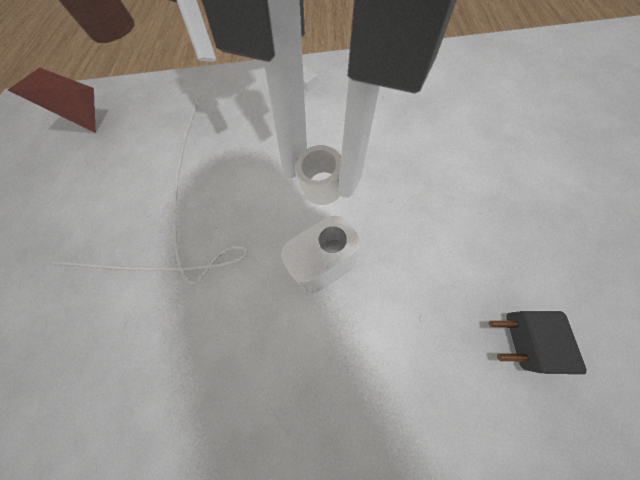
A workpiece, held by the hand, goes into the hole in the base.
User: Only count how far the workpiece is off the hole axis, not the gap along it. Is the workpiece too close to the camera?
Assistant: No.

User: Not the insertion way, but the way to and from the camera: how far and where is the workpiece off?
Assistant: 1.4 mm too far from the camera

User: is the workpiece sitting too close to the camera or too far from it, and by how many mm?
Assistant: too far from the camera, 1.4 mm

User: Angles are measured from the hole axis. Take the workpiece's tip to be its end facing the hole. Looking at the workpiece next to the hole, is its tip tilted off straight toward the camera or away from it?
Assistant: Its tip is tilted off away from the camera.

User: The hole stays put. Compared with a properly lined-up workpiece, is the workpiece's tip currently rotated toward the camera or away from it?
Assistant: The tip is rotated 5.3° away from the camera.

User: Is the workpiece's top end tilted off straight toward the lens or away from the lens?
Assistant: Toward the lens, 5.3 degrees.

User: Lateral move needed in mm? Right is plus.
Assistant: 1.3 mm

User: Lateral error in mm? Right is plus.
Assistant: -1.3 mm
